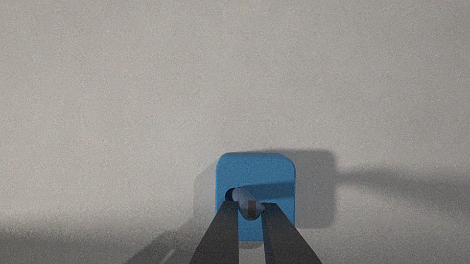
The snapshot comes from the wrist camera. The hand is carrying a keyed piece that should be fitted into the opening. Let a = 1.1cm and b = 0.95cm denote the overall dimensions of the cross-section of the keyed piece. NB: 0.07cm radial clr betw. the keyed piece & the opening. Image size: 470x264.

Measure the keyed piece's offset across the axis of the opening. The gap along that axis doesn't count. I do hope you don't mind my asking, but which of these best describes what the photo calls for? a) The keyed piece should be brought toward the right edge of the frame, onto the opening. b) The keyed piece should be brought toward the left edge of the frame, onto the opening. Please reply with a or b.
b

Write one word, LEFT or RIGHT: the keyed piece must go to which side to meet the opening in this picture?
LEFT

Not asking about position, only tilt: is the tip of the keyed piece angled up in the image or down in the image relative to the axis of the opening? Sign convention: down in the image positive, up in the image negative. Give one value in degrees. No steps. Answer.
4

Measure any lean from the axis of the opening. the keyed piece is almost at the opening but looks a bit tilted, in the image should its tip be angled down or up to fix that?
its tip should be angled up.

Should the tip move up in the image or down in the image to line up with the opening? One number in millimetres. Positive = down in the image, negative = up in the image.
1.8

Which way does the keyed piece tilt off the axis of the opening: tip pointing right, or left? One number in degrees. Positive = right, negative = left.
-6

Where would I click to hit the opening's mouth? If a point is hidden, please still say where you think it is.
[234, 197]

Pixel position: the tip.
[240, 194]

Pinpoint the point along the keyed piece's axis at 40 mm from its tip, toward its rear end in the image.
[250, 209]

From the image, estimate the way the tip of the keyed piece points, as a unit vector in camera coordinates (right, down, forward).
[-0.10, 0.03, 0.99]

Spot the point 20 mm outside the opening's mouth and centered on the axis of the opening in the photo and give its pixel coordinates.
[234, 206]

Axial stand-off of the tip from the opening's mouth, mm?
Hard to tell from nearly end-on: roughly 0 to 11 mm. A side view would help.

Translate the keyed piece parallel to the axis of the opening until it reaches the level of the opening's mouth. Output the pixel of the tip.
[240, 193]

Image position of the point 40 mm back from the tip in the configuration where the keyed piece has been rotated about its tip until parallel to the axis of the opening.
[241, 215]
